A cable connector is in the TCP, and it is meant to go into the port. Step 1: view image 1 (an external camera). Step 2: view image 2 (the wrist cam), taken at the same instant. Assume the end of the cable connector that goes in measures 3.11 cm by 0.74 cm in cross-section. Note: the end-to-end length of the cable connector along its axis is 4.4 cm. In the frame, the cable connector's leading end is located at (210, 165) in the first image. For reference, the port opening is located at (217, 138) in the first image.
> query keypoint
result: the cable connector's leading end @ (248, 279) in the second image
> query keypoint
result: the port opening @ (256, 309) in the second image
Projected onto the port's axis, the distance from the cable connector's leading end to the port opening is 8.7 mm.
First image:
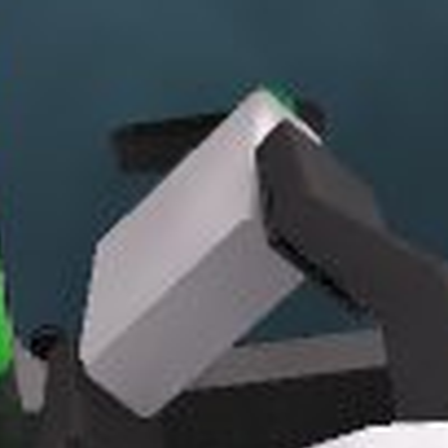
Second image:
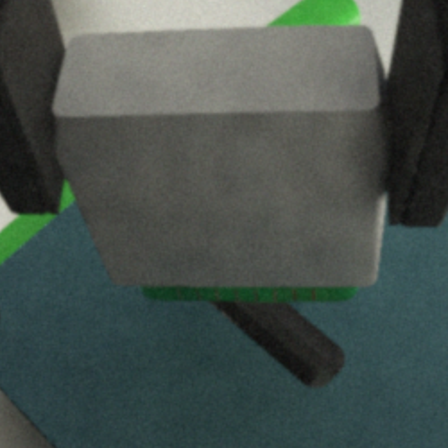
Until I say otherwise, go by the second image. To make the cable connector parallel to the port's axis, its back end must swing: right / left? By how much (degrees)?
4° right

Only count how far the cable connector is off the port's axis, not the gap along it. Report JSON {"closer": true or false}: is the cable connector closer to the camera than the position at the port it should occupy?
{"closer": false}

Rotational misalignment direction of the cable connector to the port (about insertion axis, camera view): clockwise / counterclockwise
counterclockwise

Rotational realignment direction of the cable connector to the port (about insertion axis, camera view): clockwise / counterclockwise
clockwise

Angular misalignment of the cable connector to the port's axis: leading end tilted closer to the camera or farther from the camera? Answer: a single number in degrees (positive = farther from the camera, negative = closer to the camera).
-3

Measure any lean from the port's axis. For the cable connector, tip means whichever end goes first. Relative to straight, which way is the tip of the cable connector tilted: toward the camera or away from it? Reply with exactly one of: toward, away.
toward
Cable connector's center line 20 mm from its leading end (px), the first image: (204, 232)
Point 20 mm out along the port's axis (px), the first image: (224, 200)
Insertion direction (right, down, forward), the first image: [-0.01, -0.56, 0.83]
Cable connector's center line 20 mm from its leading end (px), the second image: (236, 201)
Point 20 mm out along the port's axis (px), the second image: (256, 249)
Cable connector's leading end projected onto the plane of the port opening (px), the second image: (249, 303)
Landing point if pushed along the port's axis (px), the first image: (207, 139)
